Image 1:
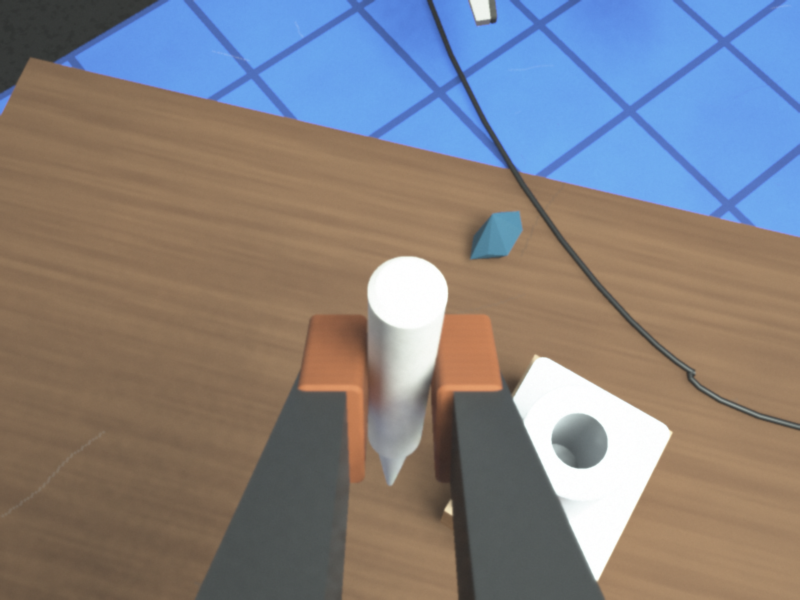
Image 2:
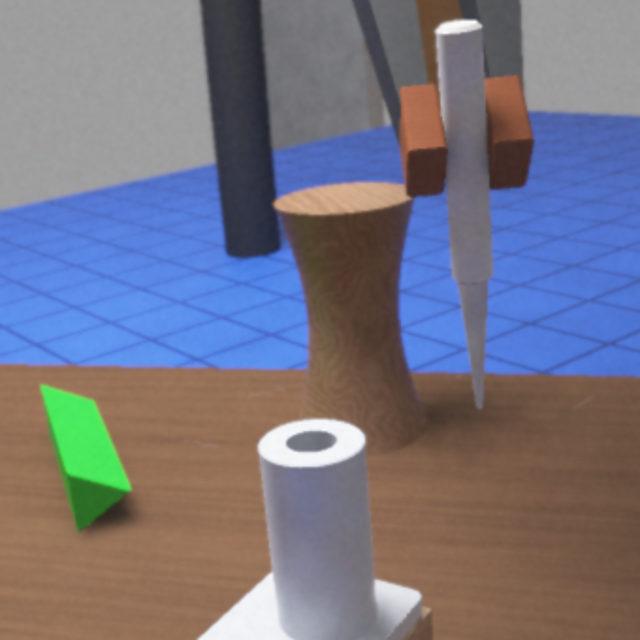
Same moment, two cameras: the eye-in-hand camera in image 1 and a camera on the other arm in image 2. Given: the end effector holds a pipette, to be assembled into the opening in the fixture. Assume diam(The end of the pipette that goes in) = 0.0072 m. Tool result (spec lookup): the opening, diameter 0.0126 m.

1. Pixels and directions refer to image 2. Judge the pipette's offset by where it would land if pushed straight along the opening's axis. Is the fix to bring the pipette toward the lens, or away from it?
Toward the lens, 12 mm.
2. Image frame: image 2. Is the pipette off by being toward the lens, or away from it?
Away from the lens, 12 mm.
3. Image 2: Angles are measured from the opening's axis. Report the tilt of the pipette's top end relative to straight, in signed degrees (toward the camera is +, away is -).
+5°
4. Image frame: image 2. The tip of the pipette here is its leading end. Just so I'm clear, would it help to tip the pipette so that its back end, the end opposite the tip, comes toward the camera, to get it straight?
No
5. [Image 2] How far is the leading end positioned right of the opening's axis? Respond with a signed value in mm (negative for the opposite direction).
40
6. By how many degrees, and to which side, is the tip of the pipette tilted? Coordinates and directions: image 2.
2° to the right
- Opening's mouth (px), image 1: [579, 440]
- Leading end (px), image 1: [389, 482]
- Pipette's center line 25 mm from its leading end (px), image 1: [393, 448]
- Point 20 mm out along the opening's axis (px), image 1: [599, 419]
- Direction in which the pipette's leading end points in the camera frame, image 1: [-0.03, 0.44, 0.90]
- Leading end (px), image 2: [479, 407]
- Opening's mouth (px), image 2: [311, 441]
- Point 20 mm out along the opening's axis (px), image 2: [304, 362]
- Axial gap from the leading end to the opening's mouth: 1 mm
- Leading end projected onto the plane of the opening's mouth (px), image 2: [480, 413]
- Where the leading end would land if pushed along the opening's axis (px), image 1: [390, 483]
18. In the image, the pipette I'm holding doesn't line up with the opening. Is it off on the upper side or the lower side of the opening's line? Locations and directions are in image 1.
lower
